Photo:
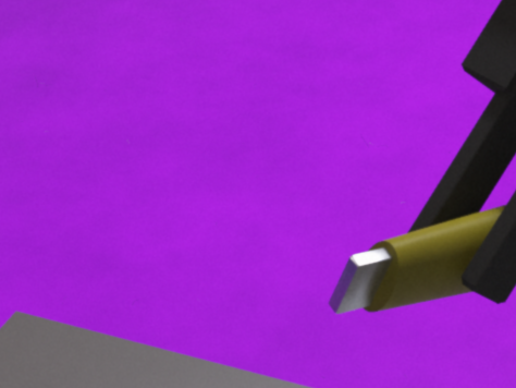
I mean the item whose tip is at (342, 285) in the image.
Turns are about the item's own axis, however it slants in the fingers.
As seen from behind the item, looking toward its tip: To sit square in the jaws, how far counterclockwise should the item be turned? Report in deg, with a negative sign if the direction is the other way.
-16

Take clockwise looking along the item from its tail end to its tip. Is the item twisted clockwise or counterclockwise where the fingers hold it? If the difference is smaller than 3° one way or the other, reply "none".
counterclockwise

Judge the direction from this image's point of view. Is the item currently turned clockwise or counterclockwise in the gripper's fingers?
clockwise
